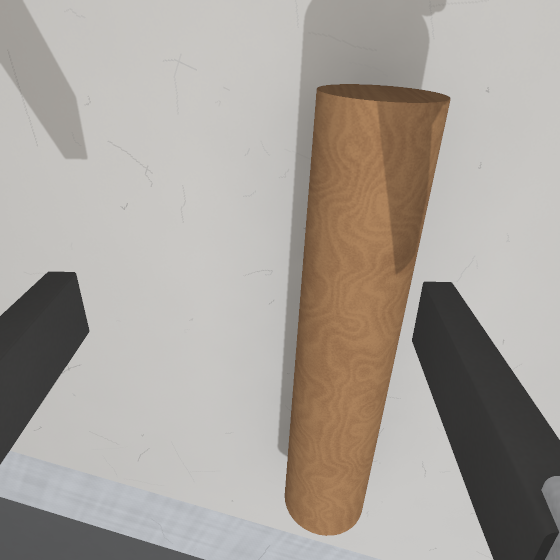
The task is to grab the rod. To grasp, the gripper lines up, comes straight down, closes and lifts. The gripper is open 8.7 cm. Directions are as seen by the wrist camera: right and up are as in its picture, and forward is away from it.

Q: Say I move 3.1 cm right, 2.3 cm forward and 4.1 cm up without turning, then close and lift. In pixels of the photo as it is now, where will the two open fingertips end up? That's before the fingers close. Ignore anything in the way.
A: [213, 169] and [494, 175]

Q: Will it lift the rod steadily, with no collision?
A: Yes.
